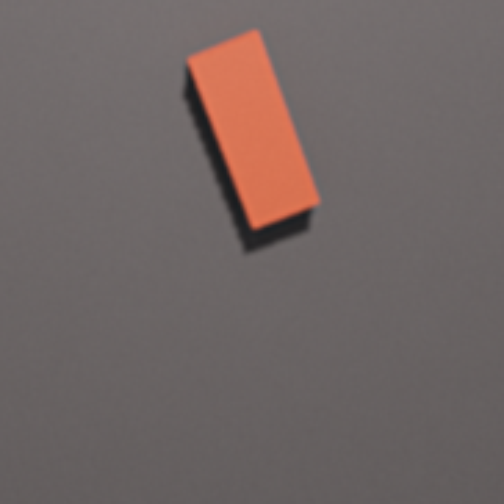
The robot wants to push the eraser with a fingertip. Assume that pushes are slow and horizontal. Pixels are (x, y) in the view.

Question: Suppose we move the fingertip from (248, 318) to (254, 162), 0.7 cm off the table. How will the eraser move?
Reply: It slides along with almost no turn.
